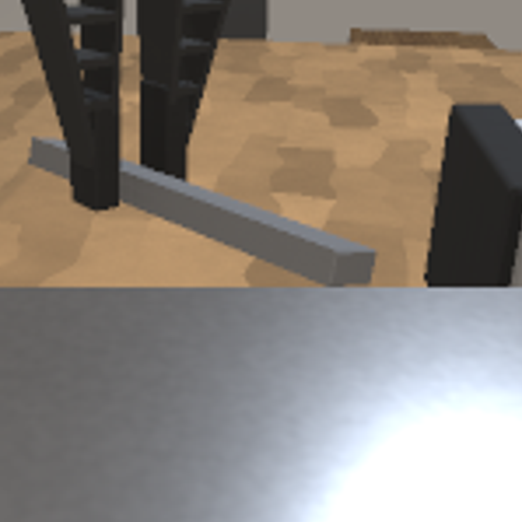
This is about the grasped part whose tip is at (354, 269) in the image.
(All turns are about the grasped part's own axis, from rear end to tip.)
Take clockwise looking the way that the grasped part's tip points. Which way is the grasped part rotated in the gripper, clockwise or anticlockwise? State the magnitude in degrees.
Anticlockwise, 13°
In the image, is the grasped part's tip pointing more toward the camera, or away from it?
Toward
